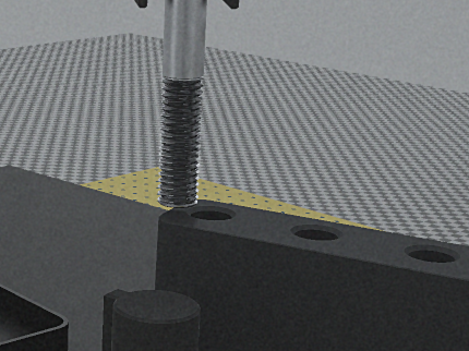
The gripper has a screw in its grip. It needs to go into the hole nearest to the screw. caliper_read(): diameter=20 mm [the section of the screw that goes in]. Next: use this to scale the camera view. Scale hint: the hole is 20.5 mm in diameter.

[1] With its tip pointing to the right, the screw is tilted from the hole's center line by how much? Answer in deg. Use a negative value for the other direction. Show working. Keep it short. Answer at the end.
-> Tip at [177, 202]
50 mm back along its center line: [181, 101]
If it were straight, that would be at [183, 101]
The difference has a component of 2.1 px to the left
At about 2.12 px/mm, that's 2.1 / 2.12 = 1.0 mm
Its rear end leans asin(1.0 / 50) = 1° that way, so its tip points to the right
So: 1

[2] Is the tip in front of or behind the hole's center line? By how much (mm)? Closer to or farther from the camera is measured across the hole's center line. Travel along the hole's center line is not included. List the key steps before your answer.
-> Tip at [177, 202], hole at [211, 213]
Gap along the axis ≈ 5.9 mm
Pushed straight in, it lands at [177, 214]
Its miss has a component of 3.4 px toward the viewer
Scale that way ≈ 0.59 px/mm
Offset = 3.4 / 0.59 = 5.8 mm
So: In front, 5.8 mm

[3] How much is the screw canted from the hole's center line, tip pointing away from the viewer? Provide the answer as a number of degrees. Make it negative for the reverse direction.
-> -1

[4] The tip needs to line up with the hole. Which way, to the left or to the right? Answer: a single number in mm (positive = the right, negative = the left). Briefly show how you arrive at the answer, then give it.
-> Tip at [177, 202], hole at [211, 213]
Gap along the axis ≈ 5.9 mm
Pushed straight in, it lands at [177, 214]
Its miss has a component of 34.2 px to the left
Scale that way ≈ 2.04 px/mm
Offset = 34.2 / 2.04 = 16.8 mm
So: 16.8

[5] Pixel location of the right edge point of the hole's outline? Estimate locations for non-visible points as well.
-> [232, 214]

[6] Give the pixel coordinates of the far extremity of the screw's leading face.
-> [178, 198]

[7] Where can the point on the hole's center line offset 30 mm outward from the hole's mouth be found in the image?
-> [215, 153]

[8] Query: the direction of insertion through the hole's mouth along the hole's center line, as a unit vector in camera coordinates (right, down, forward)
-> [-0.02, 0.93, 0.38]
